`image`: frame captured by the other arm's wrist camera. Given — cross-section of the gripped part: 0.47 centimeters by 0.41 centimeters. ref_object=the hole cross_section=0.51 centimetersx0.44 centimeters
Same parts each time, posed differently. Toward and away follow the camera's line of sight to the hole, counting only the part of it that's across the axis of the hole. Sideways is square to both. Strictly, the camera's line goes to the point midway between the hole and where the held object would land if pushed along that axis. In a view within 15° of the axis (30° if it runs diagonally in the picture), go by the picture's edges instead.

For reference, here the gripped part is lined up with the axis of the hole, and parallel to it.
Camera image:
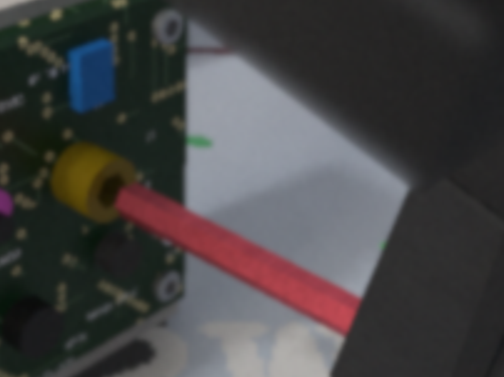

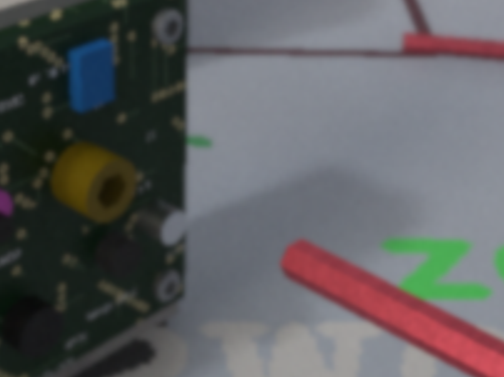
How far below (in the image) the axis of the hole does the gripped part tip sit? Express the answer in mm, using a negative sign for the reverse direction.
-2.9

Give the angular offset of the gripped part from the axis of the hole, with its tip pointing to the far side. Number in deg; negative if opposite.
+1

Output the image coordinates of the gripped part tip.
(292, 256)

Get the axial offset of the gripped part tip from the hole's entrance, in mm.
29.8
